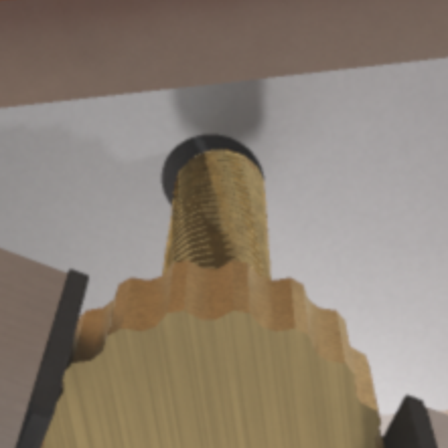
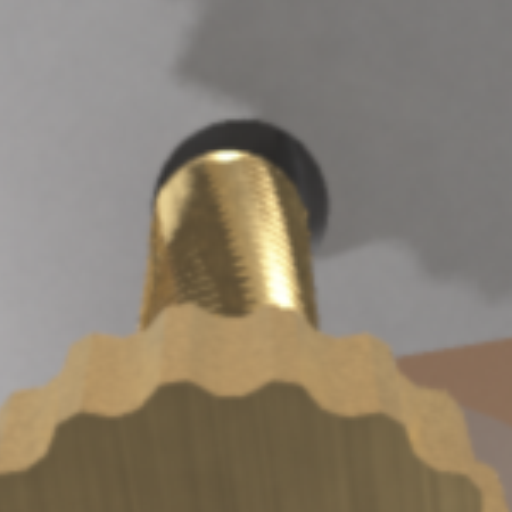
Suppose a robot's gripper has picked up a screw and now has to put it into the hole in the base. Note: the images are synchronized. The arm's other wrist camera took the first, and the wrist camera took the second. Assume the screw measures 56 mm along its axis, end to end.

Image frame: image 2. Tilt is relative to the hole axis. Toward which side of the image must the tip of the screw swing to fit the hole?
Left
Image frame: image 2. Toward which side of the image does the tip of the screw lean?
Right
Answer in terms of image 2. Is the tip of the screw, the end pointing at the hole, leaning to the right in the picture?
Yes
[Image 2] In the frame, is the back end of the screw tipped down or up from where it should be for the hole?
down
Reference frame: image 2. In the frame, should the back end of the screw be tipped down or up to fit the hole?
up
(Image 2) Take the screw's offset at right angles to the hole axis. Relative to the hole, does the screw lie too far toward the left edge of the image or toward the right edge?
It lies too far toward the left edge.
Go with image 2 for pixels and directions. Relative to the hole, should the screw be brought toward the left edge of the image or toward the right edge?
It should be brought toward the right edge.
